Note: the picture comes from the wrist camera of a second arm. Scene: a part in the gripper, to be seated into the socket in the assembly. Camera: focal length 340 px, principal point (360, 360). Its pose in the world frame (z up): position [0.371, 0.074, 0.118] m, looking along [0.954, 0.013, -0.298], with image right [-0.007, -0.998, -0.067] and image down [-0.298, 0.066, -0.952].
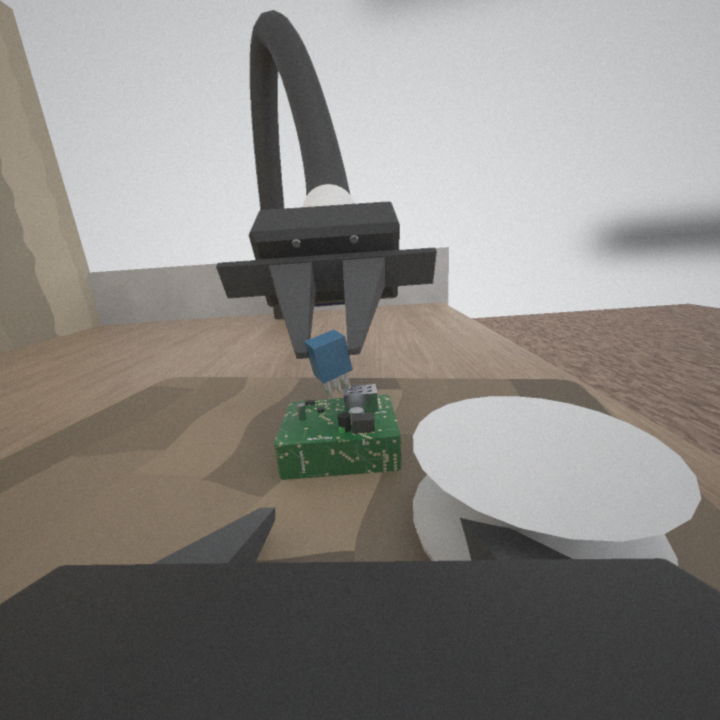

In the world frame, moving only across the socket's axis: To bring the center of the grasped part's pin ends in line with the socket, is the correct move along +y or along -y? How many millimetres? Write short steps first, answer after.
Move right ≈ 11.7 mm, along [0.05, -1.00, 0.00]
Move to the far side ≈ 15.7 mm, along [1.00, 0.05, 0.00]
y: 11.7 × -1.0 + 15.7 × 0.05 = -10.9 mm
So: -y, 10.9 mm
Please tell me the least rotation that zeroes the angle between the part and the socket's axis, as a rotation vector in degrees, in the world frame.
[7, 12, 0]
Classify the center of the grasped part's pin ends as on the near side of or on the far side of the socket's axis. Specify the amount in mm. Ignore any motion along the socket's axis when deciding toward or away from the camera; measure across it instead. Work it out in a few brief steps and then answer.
Bottom at (337, 390), socket at (360, 389)
Gap along the axis ≈ 7.2 mm
Pushed straight in, it lands at (339, 403)
Its miss has a component of 11.7 px to the near side
Scale that way ≈ 0.75 px/mm
Offset = 11.7 / 0.75 = 15.6 mm
So: near side, 15.6 mm
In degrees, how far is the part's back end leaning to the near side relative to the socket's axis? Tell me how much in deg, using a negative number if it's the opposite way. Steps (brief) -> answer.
If it were straight, the part would be seen about 68° from end-on
It's seen about 57° from end-on
Its back end leans 68 - 57 = 11° to the near side, so its bottom points to the far side
So: 11
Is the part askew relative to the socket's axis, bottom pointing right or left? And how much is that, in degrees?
right, 8 degrees
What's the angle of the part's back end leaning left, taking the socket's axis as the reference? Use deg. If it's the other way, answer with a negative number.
8
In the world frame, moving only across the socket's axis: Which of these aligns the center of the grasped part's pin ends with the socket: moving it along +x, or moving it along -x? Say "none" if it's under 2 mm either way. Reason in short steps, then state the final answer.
Move right ≈ 11.7 mm, along [0.05, -1.00, 0.00]
Move to the far side ≈ 15.7 mm, along [1.00, 0.05, 0.00]
x: 11.7 × 0.05 + 15.7 × 1.0 = 16.3 mm
So: +x
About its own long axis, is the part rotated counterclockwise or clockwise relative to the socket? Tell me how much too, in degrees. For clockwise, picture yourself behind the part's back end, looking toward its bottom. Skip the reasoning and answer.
counterclockwise, 27 degrees
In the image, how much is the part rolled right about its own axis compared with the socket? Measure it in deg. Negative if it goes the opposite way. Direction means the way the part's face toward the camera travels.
27
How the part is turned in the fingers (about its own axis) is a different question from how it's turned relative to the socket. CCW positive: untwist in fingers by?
-28°
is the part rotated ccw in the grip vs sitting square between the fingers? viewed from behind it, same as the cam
yes
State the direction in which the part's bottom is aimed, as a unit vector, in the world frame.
[0.21, -0.12, -0.97]
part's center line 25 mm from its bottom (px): (326, 346)
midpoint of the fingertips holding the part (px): (327, 353)
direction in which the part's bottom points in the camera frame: [0.18, 0.86, 0.48]
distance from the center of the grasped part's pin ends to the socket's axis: 19.5 mm
